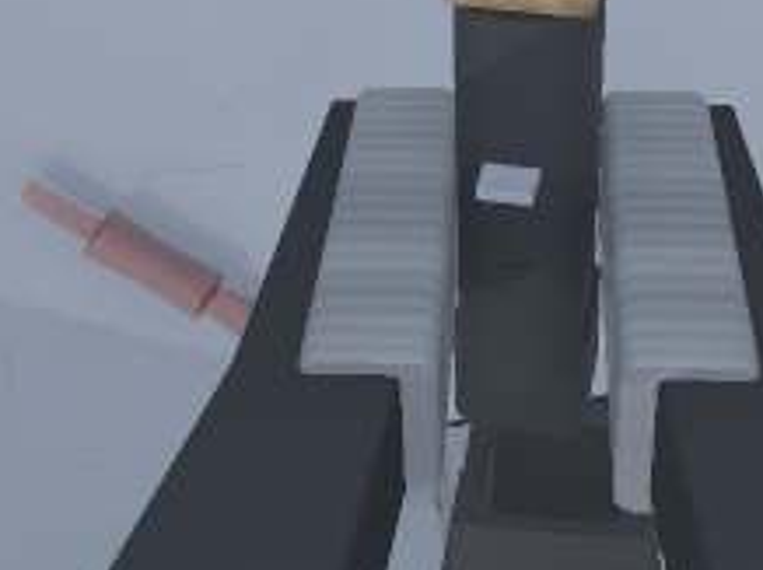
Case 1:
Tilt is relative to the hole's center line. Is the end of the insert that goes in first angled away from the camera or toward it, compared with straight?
away
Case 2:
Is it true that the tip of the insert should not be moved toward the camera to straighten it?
No
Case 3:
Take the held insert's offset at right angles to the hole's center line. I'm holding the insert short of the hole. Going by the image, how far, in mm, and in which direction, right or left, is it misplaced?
3 mm, left
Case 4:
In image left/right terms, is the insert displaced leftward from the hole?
Yes
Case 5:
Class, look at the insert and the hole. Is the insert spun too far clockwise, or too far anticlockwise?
clockwise
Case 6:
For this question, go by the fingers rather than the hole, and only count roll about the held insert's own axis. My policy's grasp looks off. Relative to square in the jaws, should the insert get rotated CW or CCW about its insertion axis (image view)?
CCW
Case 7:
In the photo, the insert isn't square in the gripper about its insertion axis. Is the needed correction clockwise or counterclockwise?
Counterclockwise
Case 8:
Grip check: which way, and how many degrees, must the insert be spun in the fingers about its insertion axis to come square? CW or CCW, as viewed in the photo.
CCW 10°
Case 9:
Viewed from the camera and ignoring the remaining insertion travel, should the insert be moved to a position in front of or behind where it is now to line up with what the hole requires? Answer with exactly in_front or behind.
in_front
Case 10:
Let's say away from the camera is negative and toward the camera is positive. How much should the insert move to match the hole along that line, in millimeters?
+3 mm
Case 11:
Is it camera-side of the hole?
No.
